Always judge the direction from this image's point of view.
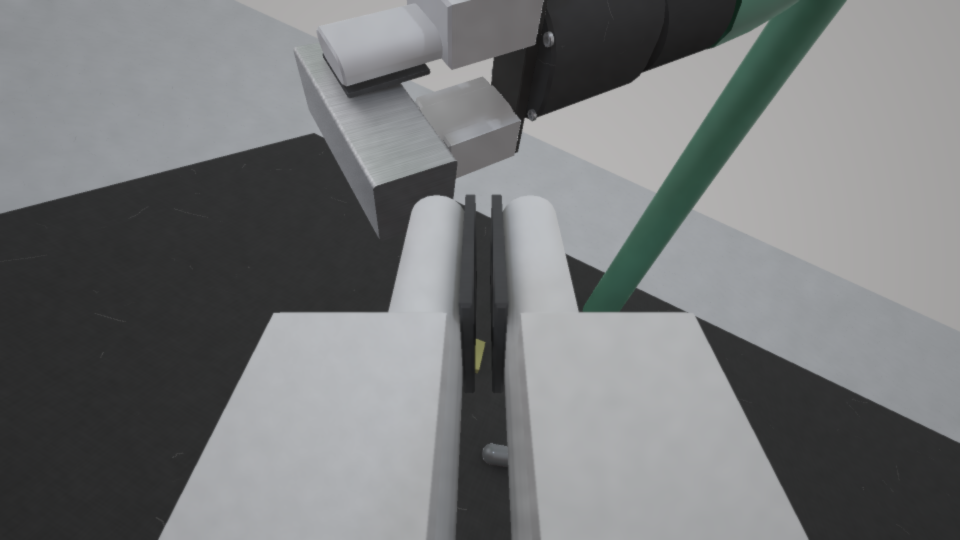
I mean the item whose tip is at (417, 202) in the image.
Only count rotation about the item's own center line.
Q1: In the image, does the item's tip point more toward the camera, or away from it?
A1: Toward
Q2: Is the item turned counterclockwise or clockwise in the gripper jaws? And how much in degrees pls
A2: 4° clockwise
